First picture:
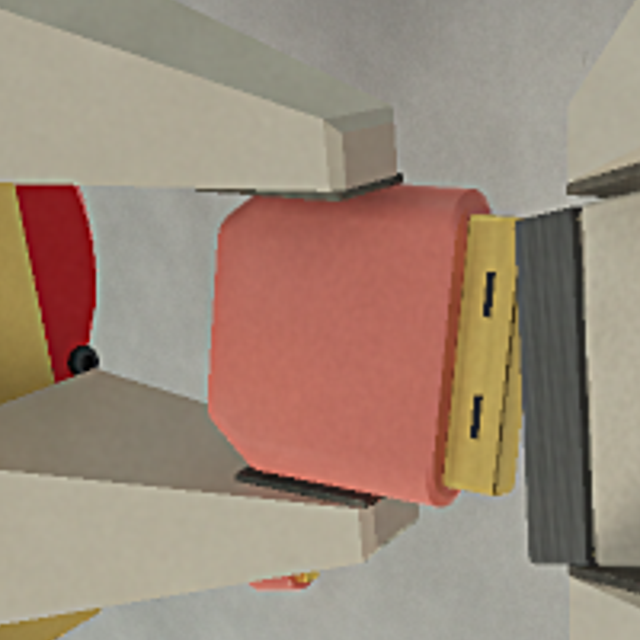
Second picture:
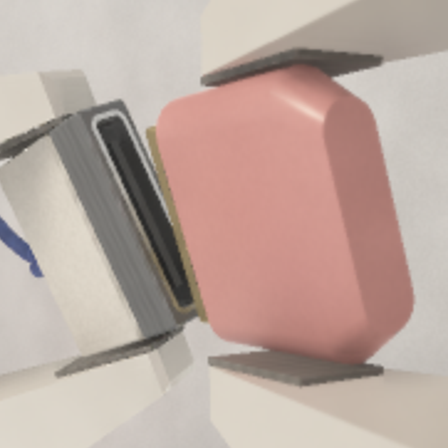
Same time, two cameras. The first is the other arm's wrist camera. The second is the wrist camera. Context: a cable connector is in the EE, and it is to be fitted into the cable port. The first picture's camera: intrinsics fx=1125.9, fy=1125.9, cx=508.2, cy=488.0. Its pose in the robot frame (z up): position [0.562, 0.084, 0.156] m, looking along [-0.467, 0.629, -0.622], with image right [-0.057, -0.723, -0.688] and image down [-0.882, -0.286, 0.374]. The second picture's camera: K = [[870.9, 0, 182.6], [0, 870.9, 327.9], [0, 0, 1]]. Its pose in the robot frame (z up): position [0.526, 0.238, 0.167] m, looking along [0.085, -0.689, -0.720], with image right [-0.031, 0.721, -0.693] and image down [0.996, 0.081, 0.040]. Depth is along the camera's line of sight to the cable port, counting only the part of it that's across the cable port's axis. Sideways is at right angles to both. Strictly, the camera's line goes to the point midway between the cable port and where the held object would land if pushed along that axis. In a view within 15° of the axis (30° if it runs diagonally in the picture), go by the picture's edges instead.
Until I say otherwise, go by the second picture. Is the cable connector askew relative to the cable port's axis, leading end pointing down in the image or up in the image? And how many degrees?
up, 11°
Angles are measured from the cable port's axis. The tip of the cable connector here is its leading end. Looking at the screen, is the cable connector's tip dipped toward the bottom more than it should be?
No
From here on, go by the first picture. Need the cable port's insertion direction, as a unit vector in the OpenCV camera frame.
[0.73, -0.01, -0.68]
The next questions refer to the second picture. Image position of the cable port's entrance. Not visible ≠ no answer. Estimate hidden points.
(150, 211)
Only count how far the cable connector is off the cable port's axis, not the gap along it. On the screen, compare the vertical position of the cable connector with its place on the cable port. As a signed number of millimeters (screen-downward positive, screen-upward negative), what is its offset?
+3.6 mm
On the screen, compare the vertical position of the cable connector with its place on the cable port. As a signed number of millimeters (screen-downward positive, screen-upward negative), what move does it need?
-3.6 mm
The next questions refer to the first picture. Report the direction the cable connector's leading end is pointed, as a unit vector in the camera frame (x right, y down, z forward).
[0.89, 0.17, -0.43]
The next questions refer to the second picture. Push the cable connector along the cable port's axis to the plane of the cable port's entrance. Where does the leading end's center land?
(165, 234)
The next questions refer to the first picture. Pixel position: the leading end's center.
(519, 360)
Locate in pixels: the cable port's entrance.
(550, 393)
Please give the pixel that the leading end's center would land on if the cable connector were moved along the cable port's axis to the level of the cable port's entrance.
(554, 355)
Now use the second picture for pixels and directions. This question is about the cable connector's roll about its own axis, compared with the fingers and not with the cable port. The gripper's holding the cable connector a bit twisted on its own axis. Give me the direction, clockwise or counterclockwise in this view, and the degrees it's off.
Counterclockwise, 17°
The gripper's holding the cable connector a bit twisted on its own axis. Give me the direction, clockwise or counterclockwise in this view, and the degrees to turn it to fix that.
Clockwise, 17°
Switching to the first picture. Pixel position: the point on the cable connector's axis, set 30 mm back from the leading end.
(275, 326)
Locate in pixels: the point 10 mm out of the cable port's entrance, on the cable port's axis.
(475, 400)
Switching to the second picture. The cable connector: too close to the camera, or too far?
Too far
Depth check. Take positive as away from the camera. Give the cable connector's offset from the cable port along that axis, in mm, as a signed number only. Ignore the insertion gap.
+0.7
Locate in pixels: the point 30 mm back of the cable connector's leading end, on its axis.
(331, 220)
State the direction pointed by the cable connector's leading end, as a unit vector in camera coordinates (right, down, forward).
[-0.50, -0.09, 0.86]
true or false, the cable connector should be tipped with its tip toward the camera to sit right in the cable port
true
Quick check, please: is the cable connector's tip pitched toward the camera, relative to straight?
No
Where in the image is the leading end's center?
(186, 224)
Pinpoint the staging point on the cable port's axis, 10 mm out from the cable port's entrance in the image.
(197, 187)
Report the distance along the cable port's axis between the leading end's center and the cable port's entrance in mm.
4.5 mm
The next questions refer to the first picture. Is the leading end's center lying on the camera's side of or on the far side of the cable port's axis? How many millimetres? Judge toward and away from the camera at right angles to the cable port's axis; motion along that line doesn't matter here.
far side, 1.1 mm
